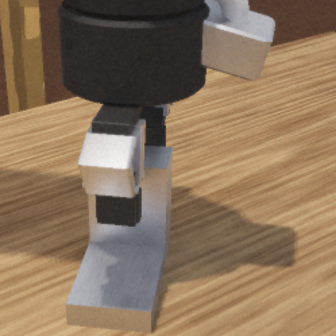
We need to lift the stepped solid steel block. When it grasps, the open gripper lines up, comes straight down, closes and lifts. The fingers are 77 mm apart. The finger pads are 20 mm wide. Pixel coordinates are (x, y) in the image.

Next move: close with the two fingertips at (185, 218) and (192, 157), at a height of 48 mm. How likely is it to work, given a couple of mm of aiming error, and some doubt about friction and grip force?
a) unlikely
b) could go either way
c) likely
b
